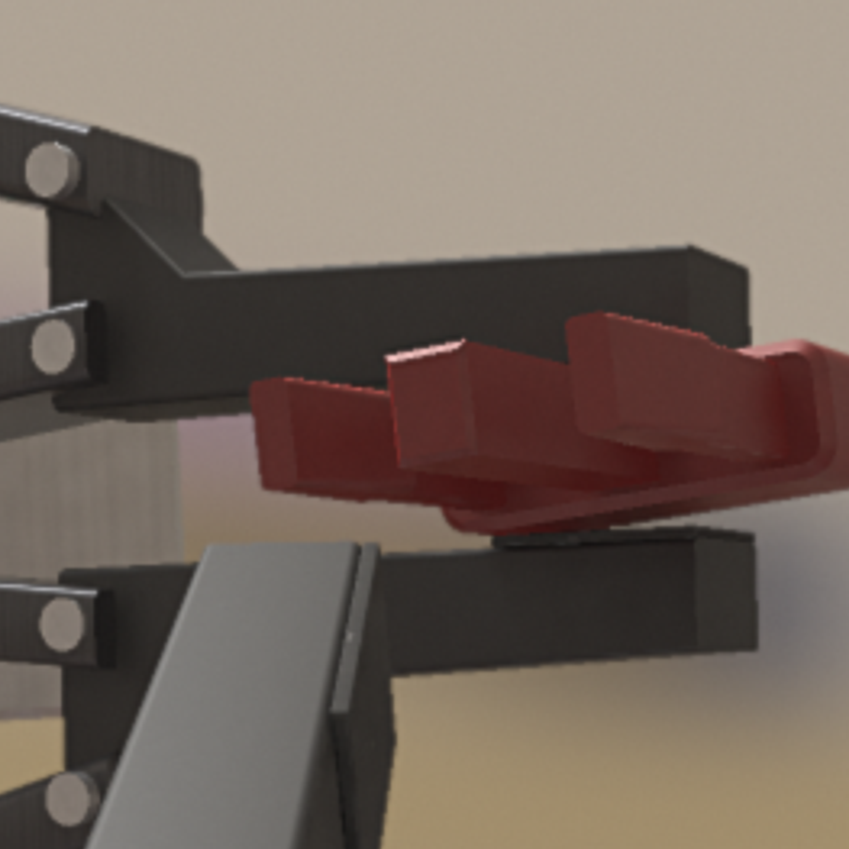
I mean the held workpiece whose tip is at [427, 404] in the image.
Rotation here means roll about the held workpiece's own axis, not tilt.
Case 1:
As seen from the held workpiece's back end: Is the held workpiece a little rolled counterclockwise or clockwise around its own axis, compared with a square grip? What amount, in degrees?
6 degrees clockwise
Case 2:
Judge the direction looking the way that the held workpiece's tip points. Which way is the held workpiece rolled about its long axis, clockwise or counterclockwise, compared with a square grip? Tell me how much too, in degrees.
6 degrees clockwise
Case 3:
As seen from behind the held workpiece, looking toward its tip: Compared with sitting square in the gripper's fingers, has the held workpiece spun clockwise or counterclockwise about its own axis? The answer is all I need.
Clockwise
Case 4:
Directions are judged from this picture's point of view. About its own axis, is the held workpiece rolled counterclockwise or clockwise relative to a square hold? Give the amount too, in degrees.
6 degrees counterclockwise
